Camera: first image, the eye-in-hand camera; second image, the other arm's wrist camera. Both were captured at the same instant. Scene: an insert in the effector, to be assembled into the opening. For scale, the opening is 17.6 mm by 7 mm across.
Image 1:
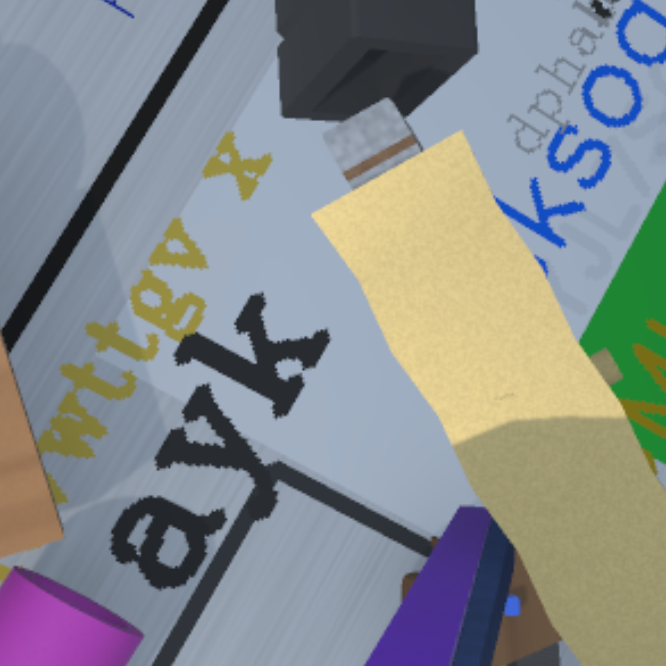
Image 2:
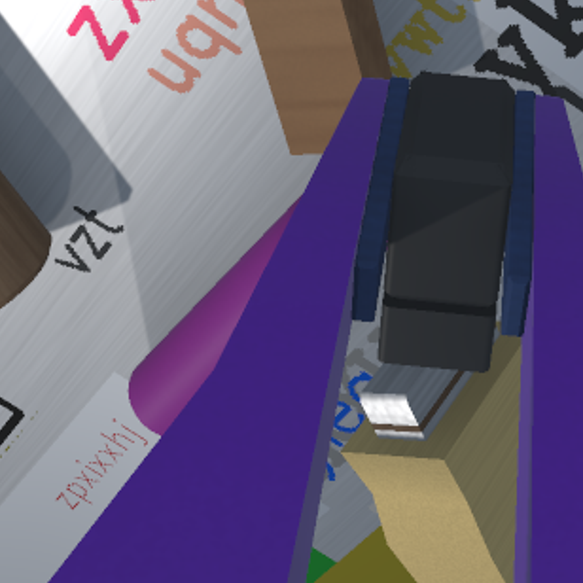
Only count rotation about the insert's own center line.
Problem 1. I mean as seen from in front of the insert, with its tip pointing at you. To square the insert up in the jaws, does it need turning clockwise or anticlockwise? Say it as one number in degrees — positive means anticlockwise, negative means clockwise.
-5
